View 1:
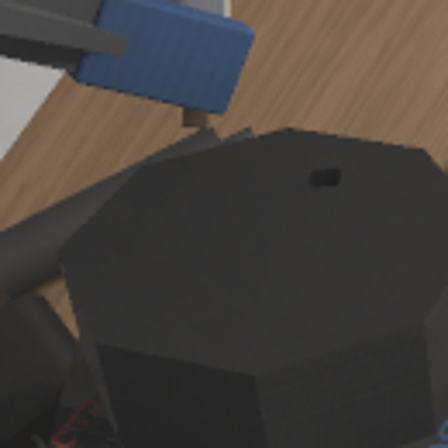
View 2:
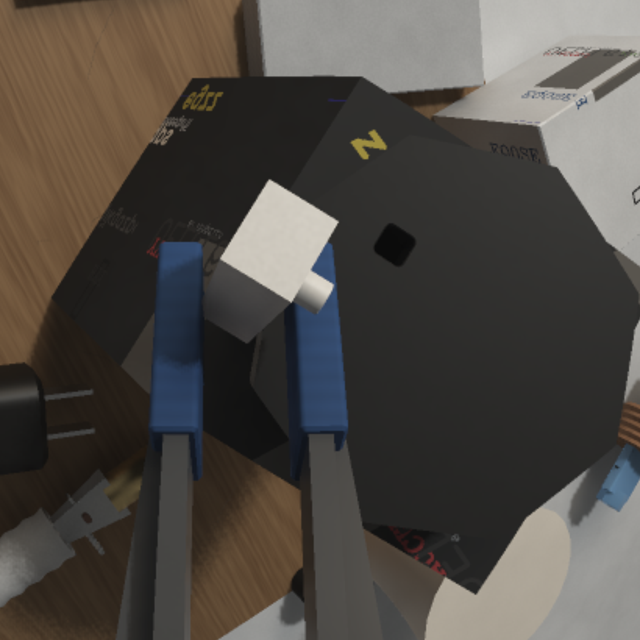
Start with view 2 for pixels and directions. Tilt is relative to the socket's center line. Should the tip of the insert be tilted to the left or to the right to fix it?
The tip should be tilted to the right.

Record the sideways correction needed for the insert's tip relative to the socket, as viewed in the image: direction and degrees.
Right, 6°

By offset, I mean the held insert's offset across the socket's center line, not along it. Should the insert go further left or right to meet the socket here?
right

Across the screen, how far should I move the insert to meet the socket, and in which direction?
29 mm to the right

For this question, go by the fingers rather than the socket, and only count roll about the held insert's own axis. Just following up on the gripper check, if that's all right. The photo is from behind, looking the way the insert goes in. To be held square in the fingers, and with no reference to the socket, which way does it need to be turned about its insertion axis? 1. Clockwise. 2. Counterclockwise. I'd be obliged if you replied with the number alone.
2

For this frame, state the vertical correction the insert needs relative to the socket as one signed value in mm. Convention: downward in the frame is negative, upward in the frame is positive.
+11 mm

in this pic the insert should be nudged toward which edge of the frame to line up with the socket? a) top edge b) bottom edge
a

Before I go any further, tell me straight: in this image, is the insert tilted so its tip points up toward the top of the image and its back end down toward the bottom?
No

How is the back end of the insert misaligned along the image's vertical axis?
Tilted up
